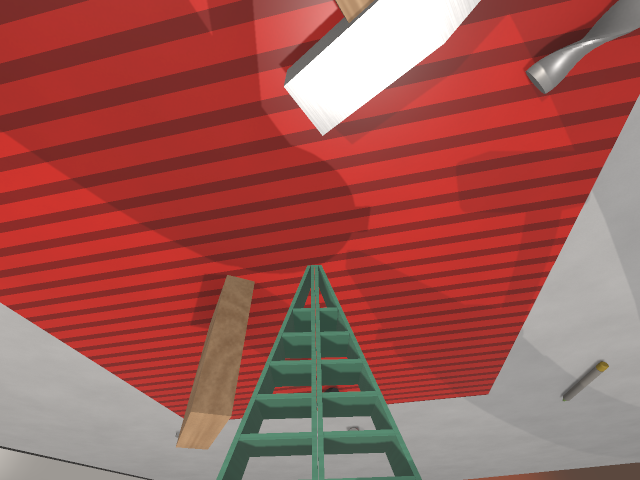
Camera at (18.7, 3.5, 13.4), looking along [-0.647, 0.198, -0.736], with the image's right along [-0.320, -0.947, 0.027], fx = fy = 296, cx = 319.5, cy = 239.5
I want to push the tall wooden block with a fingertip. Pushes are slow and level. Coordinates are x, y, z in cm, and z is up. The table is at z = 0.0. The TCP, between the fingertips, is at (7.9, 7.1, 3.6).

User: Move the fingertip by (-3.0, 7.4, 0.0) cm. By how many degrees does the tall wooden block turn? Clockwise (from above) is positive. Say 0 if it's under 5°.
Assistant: -27

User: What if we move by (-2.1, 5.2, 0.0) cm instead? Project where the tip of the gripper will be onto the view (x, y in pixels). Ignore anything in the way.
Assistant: (241, 318)

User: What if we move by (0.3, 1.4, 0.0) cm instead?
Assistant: (287, 278)

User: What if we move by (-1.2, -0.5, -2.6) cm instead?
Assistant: (329, 253)

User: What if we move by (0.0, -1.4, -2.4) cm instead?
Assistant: (337, 236)

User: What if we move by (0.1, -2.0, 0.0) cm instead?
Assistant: (353, 265)

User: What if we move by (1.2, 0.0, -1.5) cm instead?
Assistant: (306, 239)

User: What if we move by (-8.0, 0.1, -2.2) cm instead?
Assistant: (349, 320)
